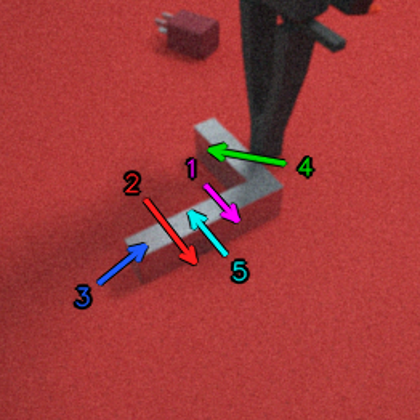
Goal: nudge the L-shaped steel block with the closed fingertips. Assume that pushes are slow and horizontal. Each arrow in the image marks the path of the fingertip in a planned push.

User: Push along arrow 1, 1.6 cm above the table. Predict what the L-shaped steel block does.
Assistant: It slides along with almost no turn.
